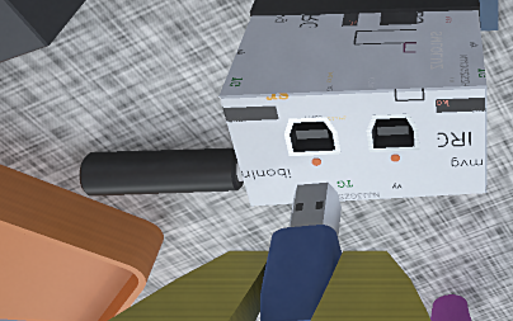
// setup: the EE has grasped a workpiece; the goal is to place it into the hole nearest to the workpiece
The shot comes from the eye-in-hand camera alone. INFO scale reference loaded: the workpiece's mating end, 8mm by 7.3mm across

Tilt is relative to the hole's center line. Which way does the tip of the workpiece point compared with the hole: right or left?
Left
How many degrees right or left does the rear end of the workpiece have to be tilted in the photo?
2° left.
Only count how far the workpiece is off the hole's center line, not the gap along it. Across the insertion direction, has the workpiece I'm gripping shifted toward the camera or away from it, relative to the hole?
It has shifted toward the camera.
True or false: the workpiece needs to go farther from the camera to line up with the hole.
True
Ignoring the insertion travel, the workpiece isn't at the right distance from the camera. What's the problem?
It's too close to the camera.
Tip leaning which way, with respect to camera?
Toward the camera.
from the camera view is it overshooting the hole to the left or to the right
to the right
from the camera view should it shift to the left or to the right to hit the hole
to the left
